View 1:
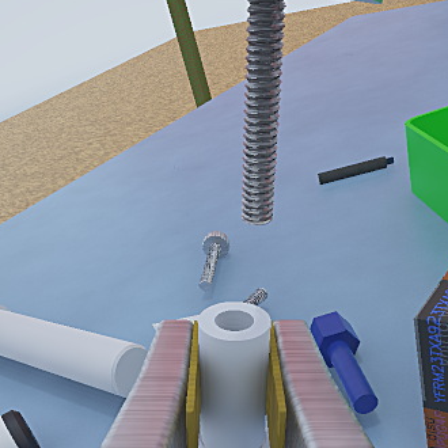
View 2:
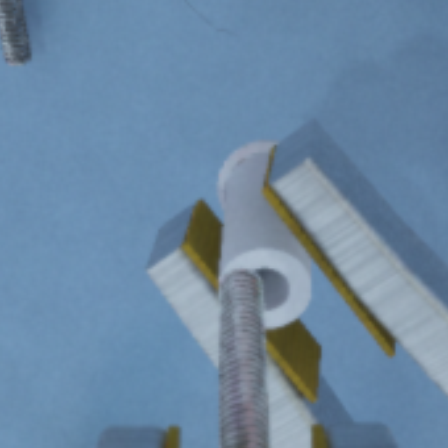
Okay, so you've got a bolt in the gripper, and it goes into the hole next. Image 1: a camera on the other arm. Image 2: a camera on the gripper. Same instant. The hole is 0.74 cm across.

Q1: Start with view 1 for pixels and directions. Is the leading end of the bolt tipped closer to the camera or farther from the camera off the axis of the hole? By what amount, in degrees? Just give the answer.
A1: 4° farther
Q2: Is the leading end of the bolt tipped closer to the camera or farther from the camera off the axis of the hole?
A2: farther
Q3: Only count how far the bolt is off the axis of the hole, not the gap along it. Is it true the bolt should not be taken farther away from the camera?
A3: Yes
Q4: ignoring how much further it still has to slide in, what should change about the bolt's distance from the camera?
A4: make it closer
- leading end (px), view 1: x=256, y=218
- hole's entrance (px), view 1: x=234, y=320
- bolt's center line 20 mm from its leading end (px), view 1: x=262, y=106
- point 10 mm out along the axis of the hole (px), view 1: x=234, y=272
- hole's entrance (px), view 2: x=265, y=289
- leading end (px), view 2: x=241, y=285
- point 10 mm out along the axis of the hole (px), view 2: x=263, y=329
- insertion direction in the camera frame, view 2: [0.04, -0.69, 0.73]
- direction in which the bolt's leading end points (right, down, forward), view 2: [0.00, -0.72, 0.69]
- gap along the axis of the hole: 16 mm
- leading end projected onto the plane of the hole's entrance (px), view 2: x=244, y=224
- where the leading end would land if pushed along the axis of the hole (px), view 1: x=254, y=292
